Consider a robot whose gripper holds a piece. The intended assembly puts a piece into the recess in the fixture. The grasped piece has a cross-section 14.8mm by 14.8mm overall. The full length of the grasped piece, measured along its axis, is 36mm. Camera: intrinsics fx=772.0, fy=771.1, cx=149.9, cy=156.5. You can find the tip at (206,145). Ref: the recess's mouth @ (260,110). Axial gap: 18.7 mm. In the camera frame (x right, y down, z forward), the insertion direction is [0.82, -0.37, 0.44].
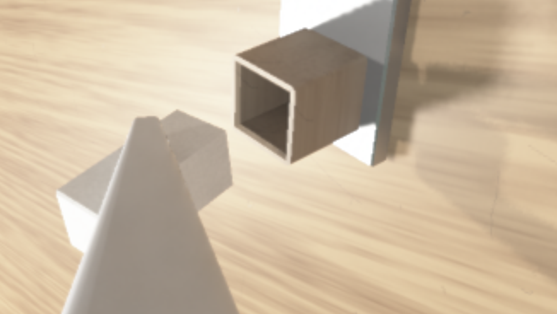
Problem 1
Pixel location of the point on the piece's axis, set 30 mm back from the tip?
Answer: (105,218)

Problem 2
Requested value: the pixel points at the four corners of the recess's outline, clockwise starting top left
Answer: (237,65), (287,93), (283,155), (236,125)

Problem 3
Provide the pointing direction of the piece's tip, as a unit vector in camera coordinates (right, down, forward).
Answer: [0.72, -0.50, 0.48]

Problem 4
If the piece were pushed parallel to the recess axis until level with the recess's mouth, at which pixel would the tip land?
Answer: (270,116)

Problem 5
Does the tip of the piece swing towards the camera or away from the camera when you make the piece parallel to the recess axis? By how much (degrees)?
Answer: towards, 3°

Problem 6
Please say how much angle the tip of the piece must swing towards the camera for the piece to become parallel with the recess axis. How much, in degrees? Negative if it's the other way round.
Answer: 3

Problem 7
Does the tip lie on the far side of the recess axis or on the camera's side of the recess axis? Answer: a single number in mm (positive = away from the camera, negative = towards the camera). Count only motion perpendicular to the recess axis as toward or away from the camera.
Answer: -2.5

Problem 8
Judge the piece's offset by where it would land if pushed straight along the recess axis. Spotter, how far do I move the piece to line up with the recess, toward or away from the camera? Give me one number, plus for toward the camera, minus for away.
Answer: -2.5 mm

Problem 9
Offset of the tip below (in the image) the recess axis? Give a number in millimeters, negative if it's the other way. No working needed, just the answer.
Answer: 2.3

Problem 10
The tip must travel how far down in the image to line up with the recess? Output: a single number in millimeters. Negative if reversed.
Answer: -2.3

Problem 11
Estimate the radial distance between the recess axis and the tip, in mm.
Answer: 3.3 mm
